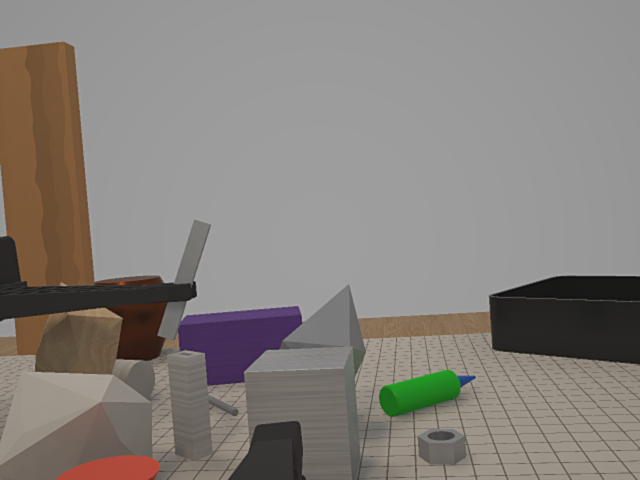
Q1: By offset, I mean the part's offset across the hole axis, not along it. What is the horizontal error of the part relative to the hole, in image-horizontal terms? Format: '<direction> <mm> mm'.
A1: left 9.1 mm
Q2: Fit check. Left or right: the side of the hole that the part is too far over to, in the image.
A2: Left
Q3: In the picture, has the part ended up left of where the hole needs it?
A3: Yes
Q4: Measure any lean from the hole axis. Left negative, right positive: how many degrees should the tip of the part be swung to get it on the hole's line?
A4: 21.8°
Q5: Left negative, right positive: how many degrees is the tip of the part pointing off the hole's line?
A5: -21.8°
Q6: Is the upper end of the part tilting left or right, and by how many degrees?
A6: Right, 21.8 degrees
